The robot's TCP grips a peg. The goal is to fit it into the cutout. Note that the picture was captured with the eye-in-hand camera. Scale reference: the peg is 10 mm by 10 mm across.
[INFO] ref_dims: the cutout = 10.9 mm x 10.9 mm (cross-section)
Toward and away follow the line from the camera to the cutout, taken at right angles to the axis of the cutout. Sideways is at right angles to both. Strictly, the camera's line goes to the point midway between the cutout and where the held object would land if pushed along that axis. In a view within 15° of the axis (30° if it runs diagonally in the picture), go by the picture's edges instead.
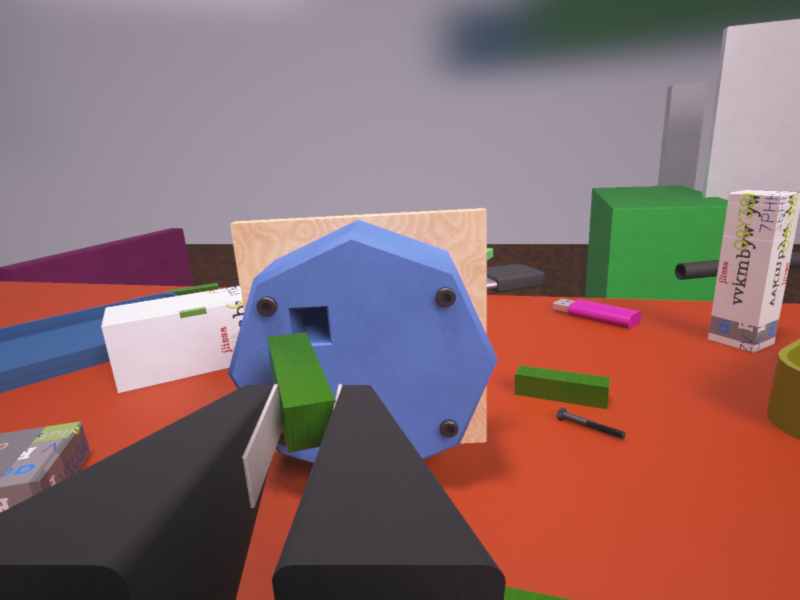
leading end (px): (288, 351)
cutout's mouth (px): (309, 326)
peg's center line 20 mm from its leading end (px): (298, 385)
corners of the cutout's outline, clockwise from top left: (288, 309), (326, 307), (330, 343), (292, 345)
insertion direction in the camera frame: [-0.01, -0.30, 0.95]
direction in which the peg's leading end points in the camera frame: [-0.33, -0.30, 0.90]
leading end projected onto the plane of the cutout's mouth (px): (297, 335)
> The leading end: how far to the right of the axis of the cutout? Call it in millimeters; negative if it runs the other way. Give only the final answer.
-1.9
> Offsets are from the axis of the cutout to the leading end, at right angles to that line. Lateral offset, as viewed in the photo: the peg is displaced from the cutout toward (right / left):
Left
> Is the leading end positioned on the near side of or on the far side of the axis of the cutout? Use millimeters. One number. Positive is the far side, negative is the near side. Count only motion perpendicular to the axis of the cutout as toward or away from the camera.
4.2
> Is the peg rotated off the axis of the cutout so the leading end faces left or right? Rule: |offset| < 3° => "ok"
left
